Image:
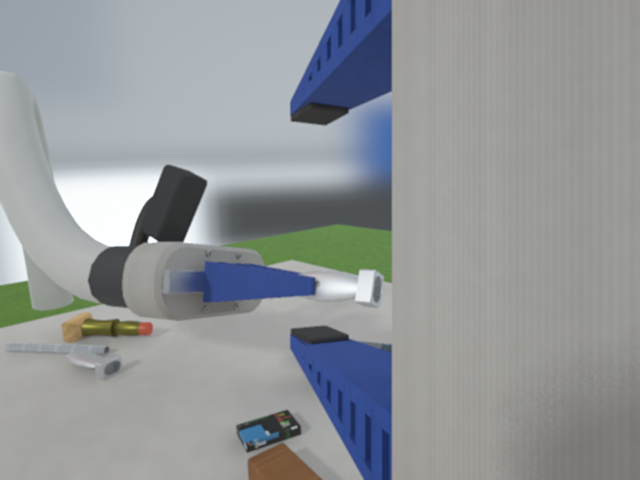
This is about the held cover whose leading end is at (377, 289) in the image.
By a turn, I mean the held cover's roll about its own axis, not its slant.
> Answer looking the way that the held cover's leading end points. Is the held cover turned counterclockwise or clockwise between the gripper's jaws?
counterclockwise

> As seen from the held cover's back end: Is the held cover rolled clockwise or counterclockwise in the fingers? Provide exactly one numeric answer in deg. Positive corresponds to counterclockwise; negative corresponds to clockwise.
15

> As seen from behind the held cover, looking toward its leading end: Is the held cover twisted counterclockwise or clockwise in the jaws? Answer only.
counterclockwise

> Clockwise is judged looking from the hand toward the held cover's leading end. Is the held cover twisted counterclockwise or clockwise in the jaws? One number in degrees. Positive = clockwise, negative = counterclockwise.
-15
